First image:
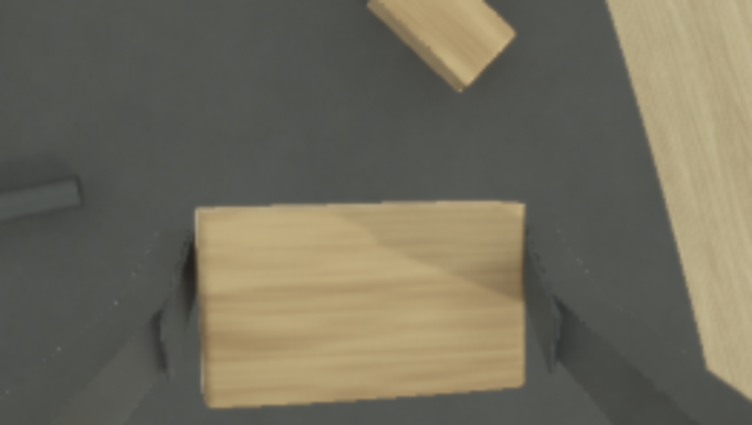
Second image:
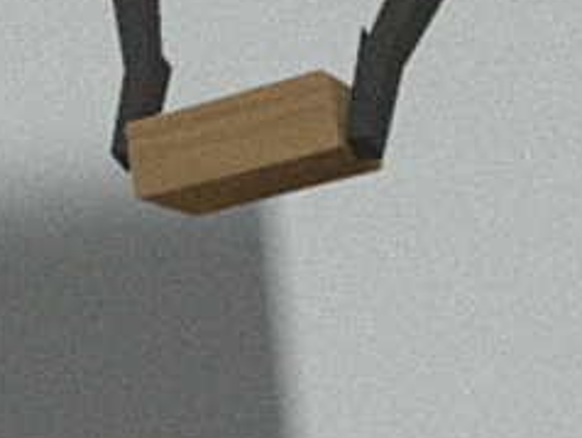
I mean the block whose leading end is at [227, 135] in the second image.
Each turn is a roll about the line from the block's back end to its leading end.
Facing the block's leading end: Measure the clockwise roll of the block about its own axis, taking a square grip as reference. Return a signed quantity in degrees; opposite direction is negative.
-11
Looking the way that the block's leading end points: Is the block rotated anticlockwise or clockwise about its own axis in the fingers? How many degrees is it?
clockwise, 11°
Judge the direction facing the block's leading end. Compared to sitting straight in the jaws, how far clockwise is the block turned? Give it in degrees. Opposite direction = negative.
-11
